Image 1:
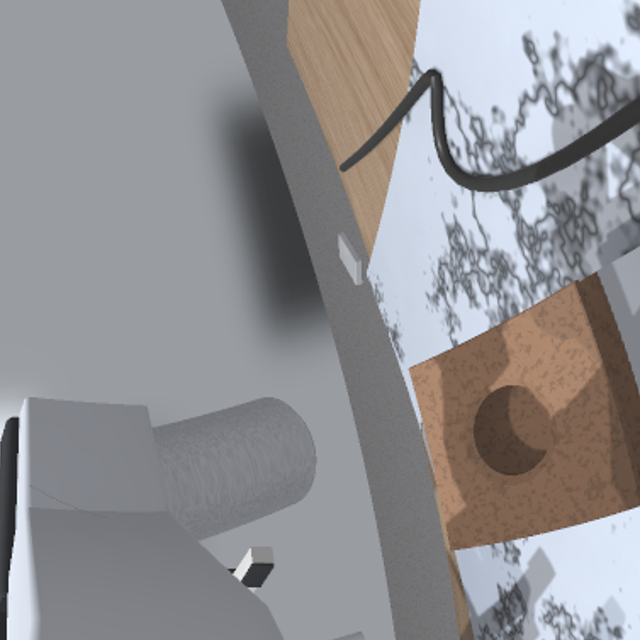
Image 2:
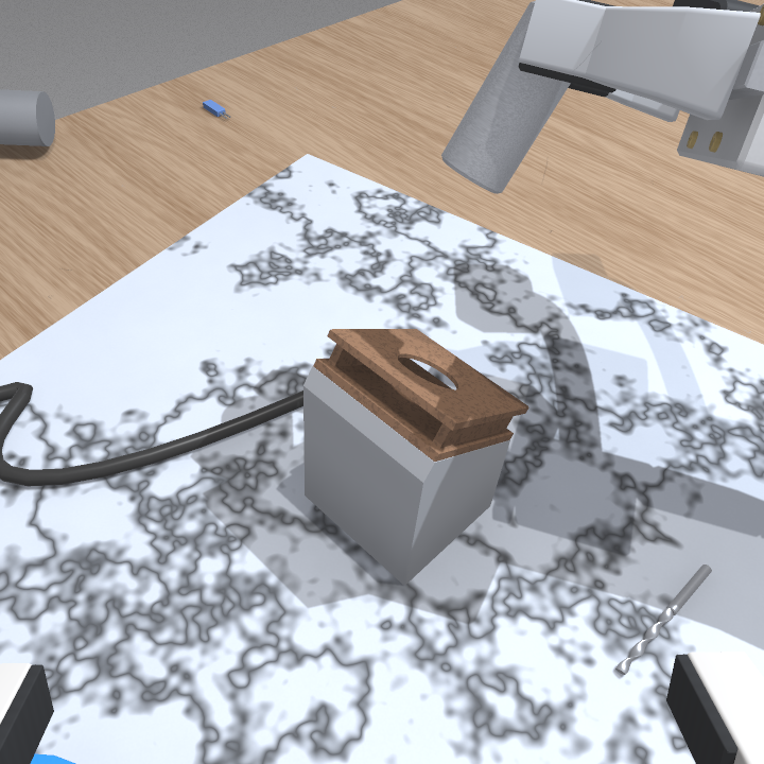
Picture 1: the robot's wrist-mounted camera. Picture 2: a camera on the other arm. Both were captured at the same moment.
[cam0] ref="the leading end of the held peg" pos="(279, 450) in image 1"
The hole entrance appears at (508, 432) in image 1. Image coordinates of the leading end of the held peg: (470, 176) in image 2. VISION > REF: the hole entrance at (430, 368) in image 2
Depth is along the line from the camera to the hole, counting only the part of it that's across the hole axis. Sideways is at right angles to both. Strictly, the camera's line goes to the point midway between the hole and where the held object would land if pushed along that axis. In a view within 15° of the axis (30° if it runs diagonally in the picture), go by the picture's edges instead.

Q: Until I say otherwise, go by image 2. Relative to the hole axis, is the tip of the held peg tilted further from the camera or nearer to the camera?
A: further
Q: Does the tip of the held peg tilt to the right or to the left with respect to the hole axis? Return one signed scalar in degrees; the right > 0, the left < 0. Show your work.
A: Tip at (470, 176)
30 mm back along its center line: (528, 80)
If it were straight, that would be at (520, 75)
The difference has a component of 9.4 px to the right
At about 3.61 px/mm, that's 9.4 / 3.61 = 2.6 mm
Its tail end leans asin(2.6 / 30) = 5° that way, so its tip points to the left
Answer: -5
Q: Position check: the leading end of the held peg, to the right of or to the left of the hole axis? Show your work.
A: Tip at (470, 176), hole at (430, 368)
Gap along the axis ≈ 57.2 mm
Pushed straight in, it lands at (386, 344)
Its miss has a component of 49.4 px to the left
Scale that way ≈ 3.16 px/mm
Offset = 49.4 / 3.16 = 15.6 mm
Answer: left
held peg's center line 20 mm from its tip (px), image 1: (180, 483)
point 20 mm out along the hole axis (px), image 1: (456, 461)
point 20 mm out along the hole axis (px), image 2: (459, 312)
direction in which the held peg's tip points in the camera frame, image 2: [-0.49, 0.78, 0.38]
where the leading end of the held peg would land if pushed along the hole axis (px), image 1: (470, 384)
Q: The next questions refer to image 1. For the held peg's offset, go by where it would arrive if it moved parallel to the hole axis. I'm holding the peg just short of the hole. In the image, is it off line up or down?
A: up
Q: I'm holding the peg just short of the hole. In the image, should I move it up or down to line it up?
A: down
